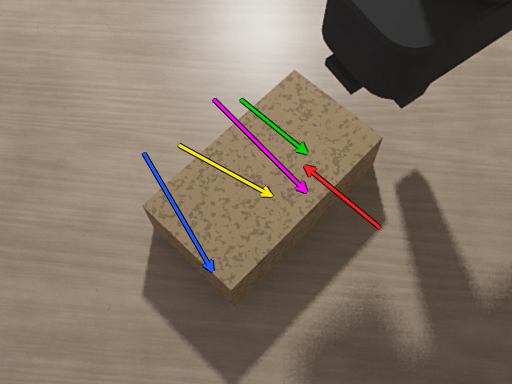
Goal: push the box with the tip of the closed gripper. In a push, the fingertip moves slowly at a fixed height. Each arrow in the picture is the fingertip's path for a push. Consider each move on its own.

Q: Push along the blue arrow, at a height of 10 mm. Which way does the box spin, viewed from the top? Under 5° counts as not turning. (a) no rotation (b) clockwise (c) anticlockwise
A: c

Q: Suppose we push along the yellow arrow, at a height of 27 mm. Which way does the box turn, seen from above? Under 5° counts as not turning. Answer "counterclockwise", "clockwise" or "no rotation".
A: counterclockwise

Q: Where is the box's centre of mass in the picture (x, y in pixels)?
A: (265, 183)

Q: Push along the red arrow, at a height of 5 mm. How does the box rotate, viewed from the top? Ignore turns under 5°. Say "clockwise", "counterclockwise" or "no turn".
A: counterclockwise
